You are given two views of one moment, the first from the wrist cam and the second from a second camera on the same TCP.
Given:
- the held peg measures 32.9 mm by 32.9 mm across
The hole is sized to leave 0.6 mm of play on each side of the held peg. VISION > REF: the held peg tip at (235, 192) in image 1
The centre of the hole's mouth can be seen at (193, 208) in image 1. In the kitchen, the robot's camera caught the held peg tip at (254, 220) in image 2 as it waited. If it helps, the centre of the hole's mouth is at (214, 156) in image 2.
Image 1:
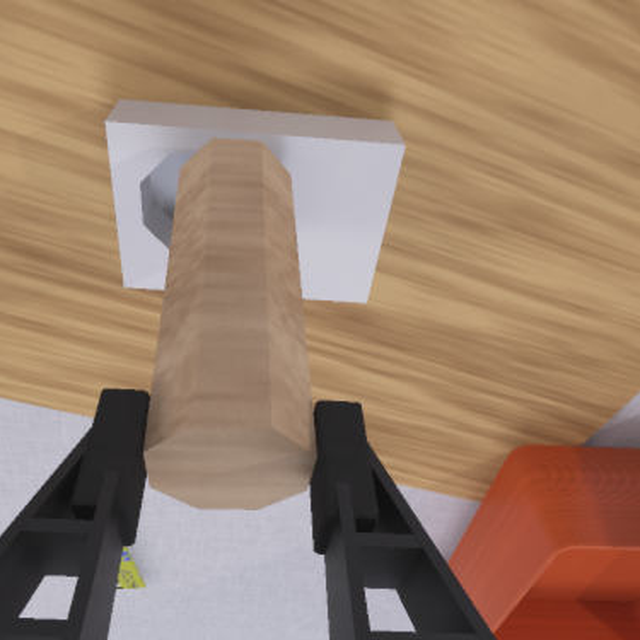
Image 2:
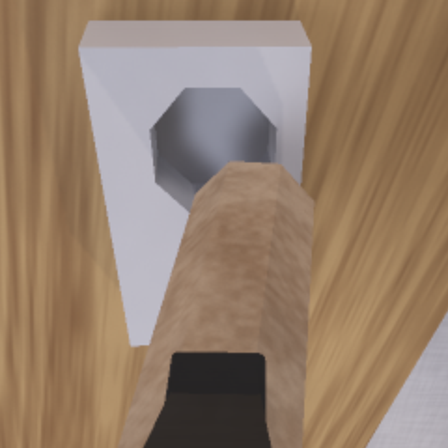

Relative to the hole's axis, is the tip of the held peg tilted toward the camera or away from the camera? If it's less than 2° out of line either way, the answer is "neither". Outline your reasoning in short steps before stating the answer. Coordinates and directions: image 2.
Tip at (254, 220)
50 mm back along its center line: (234, 334)
If it were straight, that would be at (270, 329)
The difference has a component of 2.3 px away from the camera
At about 3.5 px/mm, that's 2.3 / 3.5 = 0.7 mm
Its rear end leans asin(0.7 / 50) = 1° that way, so its tip points toward the camera
Answer: neither
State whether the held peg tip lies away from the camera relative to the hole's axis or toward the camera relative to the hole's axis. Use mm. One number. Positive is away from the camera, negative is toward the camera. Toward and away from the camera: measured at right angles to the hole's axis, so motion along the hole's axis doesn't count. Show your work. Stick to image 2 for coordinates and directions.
Image 2: tip at (254, 220), hole at (214, 156)
Image 1: tip at (235, 192), hole at (193, 208)
Let g be the gap along the axis, d the offset away from image 2's camera, and s the offset to the right in image 2
s ≈ 9.0 mm
In image 2 it looks 17.0 mm out along the axis: 0.38 g + 0.92 d - 0.06 s = 17.0
In image 1 it looks -7.8 mm out along the axis: 0.42 g - 0.28 d - 0.86 s = -7.8
Solving: g = 9.9 mm, d = 15.0 mm
Answer: +15.0
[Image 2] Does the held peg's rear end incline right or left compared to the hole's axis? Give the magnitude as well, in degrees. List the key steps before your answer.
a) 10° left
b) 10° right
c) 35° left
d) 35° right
Tip at (254, 220)
50 mm back along its center line: (234, 334)
If it were straight, that would be at (270, 329)
The difference has a component of 36.0 px left
At about 4.36 px/mm, that's 36.0 / 4.36 = 8.3 mm
Its rear end leans asin(8.3 / 50) = 10° that way, so its tip points right
Answer: a
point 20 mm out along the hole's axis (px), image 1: (187, 236)
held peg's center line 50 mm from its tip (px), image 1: (233, 305)
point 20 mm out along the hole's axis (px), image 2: (216, 189)
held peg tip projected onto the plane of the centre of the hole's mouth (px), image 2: (251, 203)
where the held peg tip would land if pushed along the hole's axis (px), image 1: (236, 179)
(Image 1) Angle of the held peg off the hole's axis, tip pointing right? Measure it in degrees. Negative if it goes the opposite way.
-3
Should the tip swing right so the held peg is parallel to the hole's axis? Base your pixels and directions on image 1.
yes
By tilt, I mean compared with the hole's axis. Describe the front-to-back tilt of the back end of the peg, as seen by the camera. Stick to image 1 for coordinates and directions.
Leaning away from the camera
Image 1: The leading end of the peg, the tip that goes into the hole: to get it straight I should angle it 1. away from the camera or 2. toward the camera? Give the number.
1
